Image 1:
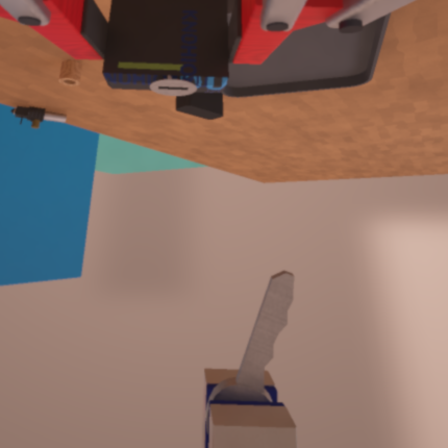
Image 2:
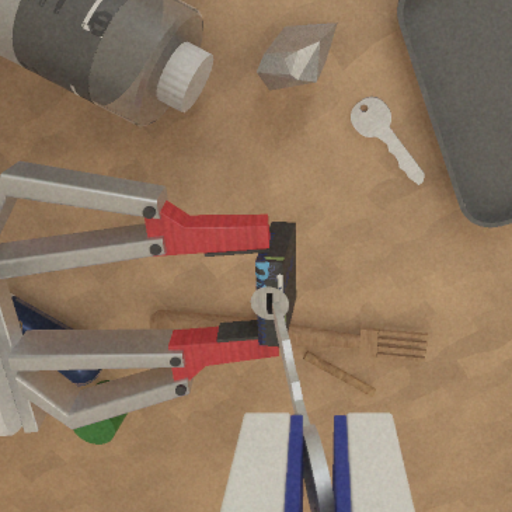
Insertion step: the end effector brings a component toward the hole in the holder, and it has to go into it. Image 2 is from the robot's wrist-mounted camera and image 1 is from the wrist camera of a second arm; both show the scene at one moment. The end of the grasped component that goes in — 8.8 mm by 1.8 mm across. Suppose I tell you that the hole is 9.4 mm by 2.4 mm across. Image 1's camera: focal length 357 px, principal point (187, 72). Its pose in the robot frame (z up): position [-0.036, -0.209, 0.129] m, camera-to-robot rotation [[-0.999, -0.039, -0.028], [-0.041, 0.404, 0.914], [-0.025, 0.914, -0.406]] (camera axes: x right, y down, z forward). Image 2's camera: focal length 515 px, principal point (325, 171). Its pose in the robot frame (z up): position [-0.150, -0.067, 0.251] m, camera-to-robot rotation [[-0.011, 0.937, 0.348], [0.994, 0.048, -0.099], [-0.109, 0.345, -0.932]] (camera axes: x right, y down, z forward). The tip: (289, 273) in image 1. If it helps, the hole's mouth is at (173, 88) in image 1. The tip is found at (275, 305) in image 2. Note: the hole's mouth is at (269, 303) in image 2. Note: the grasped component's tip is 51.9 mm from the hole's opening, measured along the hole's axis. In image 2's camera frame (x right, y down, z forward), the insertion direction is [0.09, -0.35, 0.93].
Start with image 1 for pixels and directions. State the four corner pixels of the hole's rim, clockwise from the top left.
(158, 86), (188, 87), (188, 89), (158, 88)

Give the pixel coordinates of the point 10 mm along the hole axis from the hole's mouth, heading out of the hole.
(171, 118)

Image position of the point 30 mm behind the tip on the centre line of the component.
(255, 372)

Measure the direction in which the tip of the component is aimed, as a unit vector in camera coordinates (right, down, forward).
[0.34, -0.94, 0.04]

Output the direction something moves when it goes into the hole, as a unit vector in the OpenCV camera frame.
[0.03, -0.92, 0.38]

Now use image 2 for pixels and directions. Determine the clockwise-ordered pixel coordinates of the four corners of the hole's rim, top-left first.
(266, 292), (272, 293), (273, 314), (266, 313)

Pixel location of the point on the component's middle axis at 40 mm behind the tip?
(312, 464)

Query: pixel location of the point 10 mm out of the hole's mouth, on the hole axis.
(264, 319)

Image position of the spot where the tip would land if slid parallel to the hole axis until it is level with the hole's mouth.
(301, 218)

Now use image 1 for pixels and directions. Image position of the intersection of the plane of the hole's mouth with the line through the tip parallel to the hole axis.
(276, 104)

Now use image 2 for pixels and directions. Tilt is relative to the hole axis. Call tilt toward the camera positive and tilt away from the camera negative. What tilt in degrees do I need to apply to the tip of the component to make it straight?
-13°

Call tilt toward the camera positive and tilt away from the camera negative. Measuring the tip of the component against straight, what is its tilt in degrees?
+13°

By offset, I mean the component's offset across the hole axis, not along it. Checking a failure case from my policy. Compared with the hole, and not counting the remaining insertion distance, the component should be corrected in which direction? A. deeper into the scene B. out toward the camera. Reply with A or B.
A

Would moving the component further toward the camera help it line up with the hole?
No

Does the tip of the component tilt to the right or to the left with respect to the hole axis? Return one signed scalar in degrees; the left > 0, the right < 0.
+24
